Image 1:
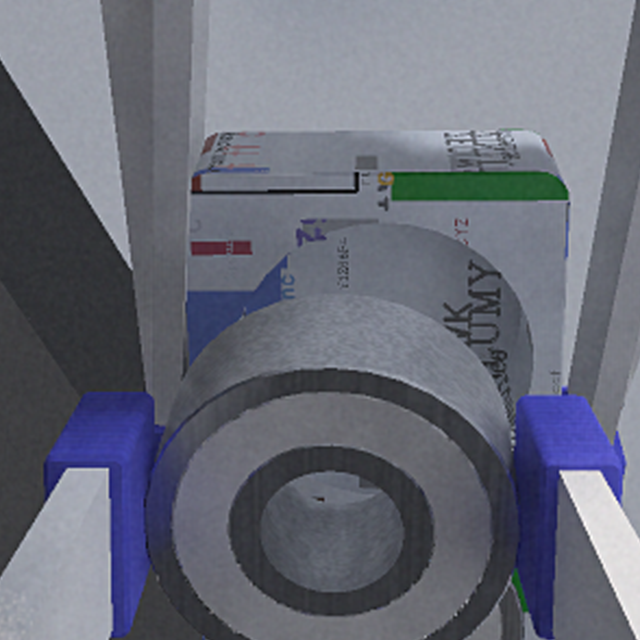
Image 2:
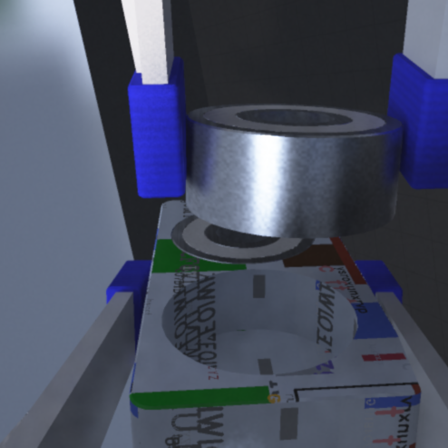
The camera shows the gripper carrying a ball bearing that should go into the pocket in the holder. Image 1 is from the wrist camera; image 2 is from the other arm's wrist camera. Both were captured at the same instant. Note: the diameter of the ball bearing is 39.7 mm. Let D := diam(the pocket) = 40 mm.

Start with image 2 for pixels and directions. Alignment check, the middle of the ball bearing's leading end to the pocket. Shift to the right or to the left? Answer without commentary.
Left
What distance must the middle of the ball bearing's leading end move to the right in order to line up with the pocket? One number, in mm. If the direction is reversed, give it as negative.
-5
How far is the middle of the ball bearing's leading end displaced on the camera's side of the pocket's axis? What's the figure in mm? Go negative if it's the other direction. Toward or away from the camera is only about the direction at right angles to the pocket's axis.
0
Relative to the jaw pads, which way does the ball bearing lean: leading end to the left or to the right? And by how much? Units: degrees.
Left, 3°
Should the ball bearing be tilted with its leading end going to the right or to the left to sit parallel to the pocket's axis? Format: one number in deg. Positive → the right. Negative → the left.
1
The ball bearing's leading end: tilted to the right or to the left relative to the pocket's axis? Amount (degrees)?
Left, 1°
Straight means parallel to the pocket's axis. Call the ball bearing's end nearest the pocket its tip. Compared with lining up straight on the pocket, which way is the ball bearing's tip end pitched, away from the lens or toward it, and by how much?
Toward the lens, 3°
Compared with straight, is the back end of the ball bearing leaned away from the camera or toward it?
Away from the camera
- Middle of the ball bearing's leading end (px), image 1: (339, 448)
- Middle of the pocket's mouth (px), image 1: (383, 363)
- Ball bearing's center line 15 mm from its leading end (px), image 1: (332, 525)
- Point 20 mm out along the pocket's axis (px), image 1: (384, 436)
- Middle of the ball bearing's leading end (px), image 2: (289, 201)
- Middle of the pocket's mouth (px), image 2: (259, 313)
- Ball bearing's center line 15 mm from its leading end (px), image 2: (293, 124)
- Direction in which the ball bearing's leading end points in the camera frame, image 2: [-0.03, 0.97, 0.24]
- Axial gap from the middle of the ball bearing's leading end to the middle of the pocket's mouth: 25 mm
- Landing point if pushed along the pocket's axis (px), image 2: (285, 314)
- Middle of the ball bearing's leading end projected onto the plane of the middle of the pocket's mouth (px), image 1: (343, 357)
